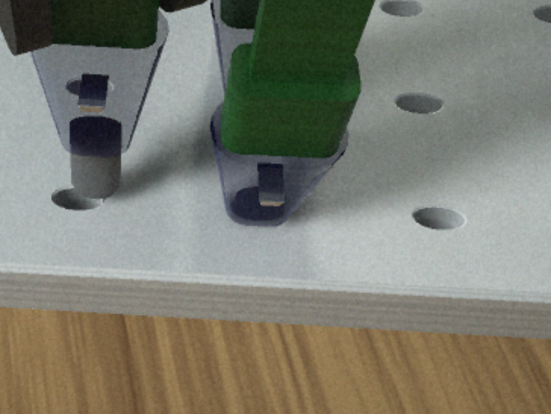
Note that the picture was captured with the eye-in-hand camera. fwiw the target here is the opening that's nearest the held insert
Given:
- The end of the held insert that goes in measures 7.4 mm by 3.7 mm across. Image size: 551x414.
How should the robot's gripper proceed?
Tilt the held insert's top 2° left and 10° towards the camera, pivoting on its tip. Shift the held insert 3 mm left. Then push it straight in.
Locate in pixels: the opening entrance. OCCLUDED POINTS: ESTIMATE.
x=78, y=198
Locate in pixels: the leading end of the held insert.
x=95, y=192
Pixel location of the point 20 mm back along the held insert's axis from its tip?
x=95, y=93
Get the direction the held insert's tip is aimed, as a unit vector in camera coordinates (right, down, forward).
[-0.02, 0.68, 0.73]
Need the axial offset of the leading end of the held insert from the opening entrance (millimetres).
2
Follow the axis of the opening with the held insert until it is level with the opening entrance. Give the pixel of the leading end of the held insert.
x=96, y=197
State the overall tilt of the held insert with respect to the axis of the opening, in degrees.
10
